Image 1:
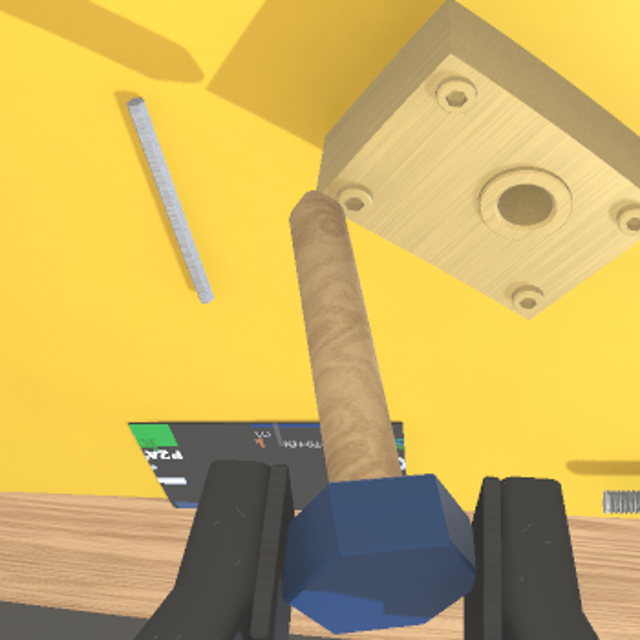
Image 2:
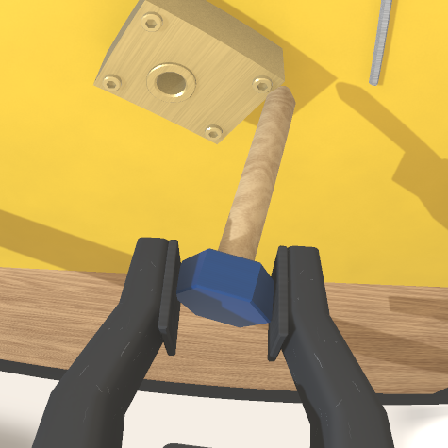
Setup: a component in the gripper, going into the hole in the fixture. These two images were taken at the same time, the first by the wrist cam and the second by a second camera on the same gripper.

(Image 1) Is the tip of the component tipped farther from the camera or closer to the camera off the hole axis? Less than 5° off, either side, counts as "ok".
ok
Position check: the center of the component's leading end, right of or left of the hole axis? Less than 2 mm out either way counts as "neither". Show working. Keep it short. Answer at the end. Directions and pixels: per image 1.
Tip at (313, 199), hole at (525, 207)
Gap along the axis ≈ 0.6 mm
Pushed straight in, it lands at (313, 197)
Its miss has a component of 213.1 px left
Scale that way ≈ 5.48 px/mm
Offset = 213.1 / 5.48 = 38.9 mm
=> left
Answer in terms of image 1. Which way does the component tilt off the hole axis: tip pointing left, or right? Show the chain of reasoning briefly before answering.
Tip at (313, 199)
50 mm back along its center line: (351, 405)
If it were straight, that would be at (279, 421)
The difference has a component of 72.8 px right
At about 6.81 px/mm, that's 72.8 / 6.81 = 10.7 mm
Its tail end leans asin(10.7 / 50) = 12° that way, so its tip points left
=> left
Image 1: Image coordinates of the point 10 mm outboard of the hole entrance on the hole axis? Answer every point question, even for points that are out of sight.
(529, 244)
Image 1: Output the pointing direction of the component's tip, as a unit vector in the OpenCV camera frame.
[-0.16, -0.84, 0.51]
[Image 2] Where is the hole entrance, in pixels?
(170, 84)
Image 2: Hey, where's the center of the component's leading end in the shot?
(284, 90)
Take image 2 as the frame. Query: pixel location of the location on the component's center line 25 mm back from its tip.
(269, 142)
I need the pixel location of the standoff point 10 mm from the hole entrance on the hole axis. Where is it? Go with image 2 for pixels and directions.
(166, 103)
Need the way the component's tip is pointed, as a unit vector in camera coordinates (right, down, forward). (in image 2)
[0.27, -0.88, 0.39]
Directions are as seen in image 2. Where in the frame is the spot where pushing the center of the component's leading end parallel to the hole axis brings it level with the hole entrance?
(283, 89)
